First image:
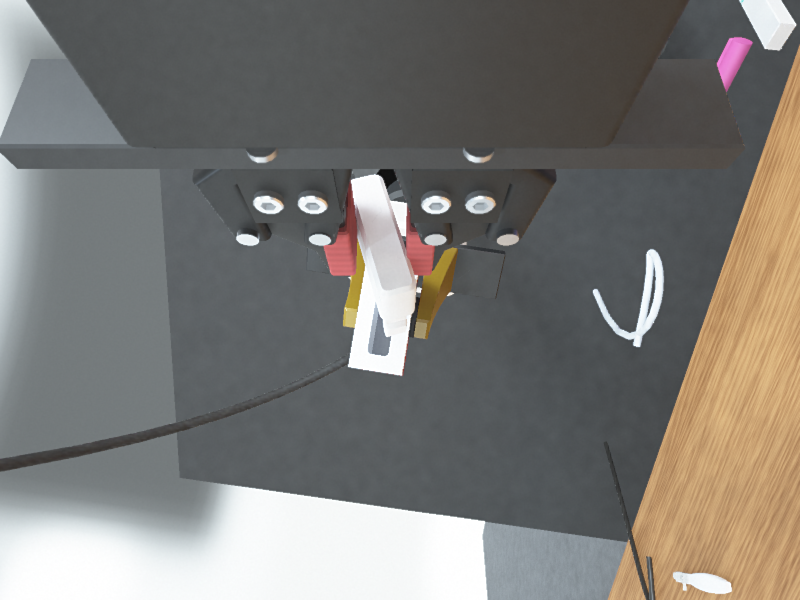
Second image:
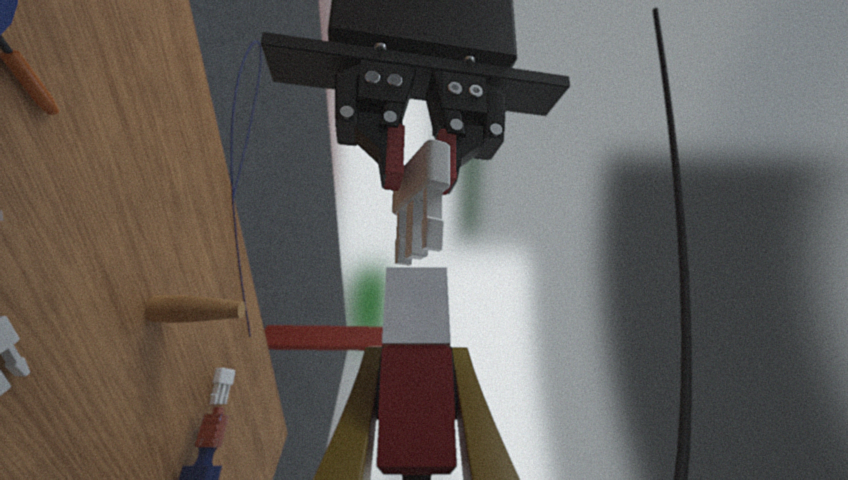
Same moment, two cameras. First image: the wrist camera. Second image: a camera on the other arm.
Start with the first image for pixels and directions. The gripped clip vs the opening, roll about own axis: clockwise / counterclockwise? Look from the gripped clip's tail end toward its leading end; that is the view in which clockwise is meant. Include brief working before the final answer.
Across its leading end, its midline runs from (374, 297) to (394, 292)
Matched to the opening, that would run from (374, 293) to (394, 296)
So it's rolled about 25° counterclockwise
Answer: counterclockwise
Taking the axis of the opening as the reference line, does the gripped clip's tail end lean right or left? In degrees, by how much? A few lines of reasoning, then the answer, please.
Leading end at (384, 294)
30 mm back along its center line: (381, 244)
If it were straight, that would be at (378, 274)
The difference has a component of 2.1 px right
At about 4.09 px/mm, that's 2.1 / 4.09 = 0.5 mm
Its tail end leans asin(0.5 / 30) = 1° that way, so its leading end points left
Answer: 1 deg right
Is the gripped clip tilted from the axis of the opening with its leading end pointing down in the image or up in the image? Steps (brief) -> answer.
Leading end at (384, 294)
30 mm back along its center line: (381, 244)
If it were straight, that would be at (378, 274)
The difference has a component of 31.7 px up in the image
At about 4.0 px/mm, that's 31.7 / 4.0 = 7.9 mm
Its tail end leans asin(7.9 / 30) = 15° that way, so its leading end points down in the image
Answer: down
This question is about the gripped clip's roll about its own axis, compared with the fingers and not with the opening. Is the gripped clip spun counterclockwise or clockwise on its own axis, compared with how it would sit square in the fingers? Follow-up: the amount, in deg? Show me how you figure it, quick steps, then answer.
Across its leading end, its midline runs from (374, 297) to (394, 292)
Square in the fingers, that would run from (374, 294) to (394, 294)
So it's rolled about 16° counterclockwise
Answer: 16 deg counterclockwise
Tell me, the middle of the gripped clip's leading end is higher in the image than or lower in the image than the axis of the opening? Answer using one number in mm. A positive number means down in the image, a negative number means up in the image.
-2.6
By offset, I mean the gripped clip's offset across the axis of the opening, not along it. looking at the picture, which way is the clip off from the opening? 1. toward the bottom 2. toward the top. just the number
2
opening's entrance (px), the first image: (384, 308)
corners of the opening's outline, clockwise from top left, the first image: (381, 262), (402, 265), (388, 356), (366, 353)
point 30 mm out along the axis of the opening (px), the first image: (379, 293)
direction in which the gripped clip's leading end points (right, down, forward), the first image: [0.00, 0.40, 0.91]
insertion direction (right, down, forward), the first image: [0.02, 0.15, 0.99]
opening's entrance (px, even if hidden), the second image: (416, 295)
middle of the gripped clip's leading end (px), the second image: (416, 257)
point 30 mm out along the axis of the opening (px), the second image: (416, 220)
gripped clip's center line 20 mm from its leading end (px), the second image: (417, 203)
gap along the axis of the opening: 12.8 mm
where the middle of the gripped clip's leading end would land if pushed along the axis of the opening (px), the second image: (416, 292)
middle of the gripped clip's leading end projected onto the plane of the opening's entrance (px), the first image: (386, 301)
